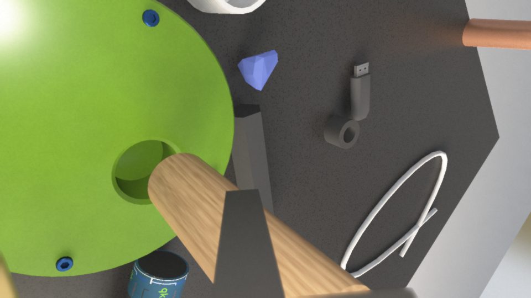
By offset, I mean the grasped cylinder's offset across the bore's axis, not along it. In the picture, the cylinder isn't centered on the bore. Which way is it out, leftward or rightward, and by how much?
Rightward, 9.2 mm

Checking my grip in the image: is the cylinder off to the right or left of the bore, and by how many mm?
Right, 9.2 mm

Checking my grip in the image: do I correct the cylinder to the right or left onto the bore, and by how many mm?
Left, 9.2 mm

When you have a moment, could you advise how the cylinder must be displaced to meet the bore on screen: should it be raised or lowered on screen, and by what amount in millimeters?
Raised, 3.2 mm
